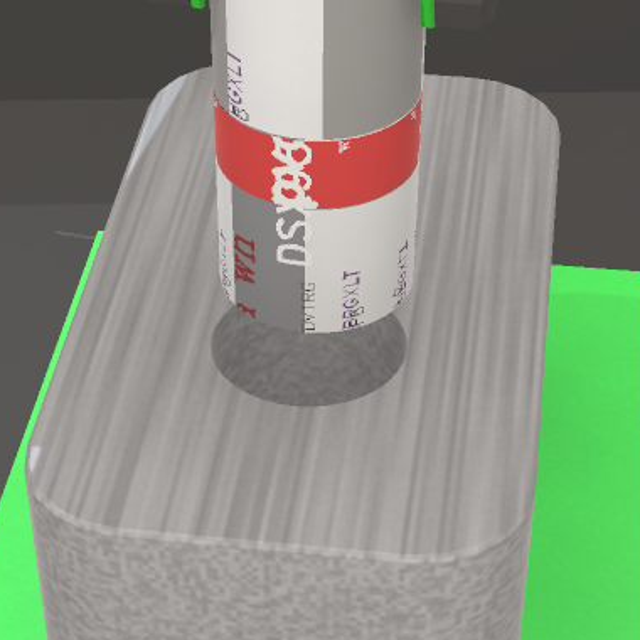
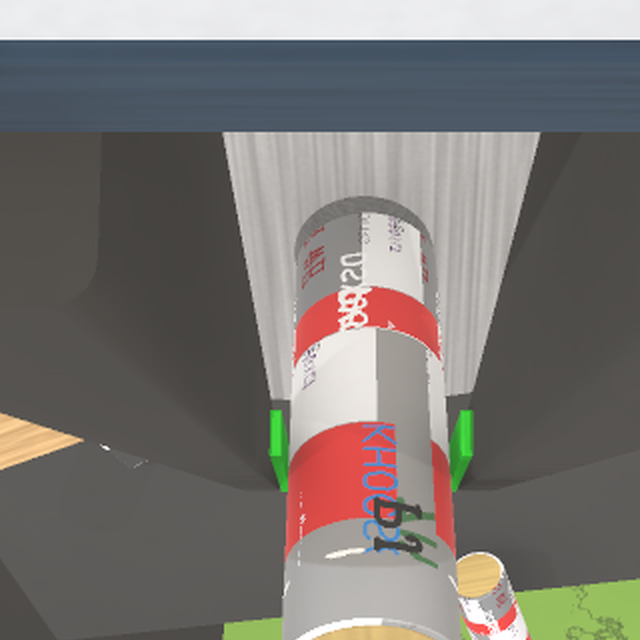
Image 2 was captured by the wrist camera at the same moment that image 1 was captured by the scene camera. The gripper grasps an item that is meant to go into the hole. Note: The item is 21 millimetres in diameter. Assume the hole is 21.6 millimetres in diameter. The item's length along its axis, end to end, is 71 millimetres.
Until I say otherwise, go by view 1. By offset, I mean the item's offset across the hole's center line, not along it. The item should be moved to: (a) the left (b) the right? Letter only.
a

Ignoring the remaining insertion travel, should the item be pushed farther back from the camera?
No.
